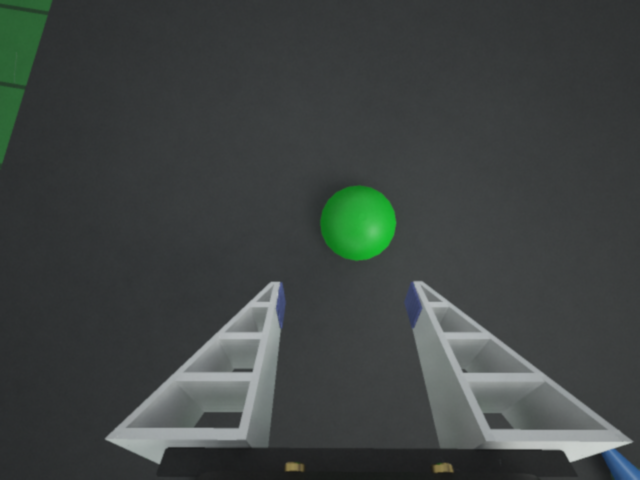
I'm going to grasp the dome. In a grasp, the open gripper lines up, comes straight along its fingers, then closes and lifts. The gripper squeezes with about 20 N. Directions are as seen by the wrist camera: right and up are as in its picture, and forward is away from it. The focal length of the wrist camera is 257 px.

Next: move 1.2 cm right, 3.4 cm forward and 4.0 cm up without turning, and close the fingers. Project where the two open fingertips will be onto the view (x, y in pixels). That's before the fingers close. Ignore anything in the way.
(312, 213) and (408, 212)

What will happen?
It's held firmly, and lifts cleanly.

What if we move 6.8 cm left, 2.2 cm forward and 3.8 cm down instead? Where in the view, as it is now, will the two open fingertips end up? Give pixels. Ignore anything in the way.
(166, 352) and (269, 352)

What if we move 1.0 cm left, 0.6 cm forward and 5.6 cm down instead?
(264, 404) and (381, 405)

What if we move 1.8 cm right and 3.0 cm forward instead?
(321, 282) and (420, 281)

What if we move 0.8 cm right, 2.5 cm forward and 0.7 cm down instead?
(303, 295) and (405, 295)

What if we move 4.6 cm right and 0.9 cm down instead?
(382, 312) and (506, 312)

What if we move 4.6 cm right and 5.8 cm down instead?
(383, 417) and (507, 418)
